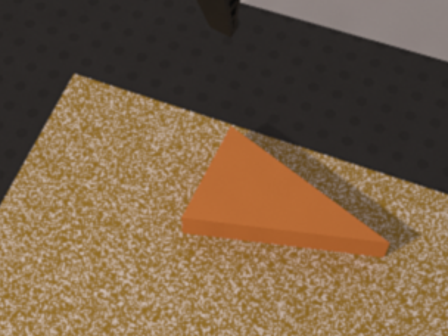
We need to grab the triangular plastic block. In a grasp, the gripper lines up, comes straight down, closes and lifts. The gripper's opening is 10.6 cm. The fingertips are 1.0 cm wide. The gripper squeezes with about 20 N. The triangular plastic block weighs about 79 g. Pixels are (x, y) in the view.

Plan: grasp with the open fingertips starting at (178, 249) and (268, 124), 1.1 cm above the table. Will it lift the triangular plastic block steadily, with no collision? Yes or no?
Yes
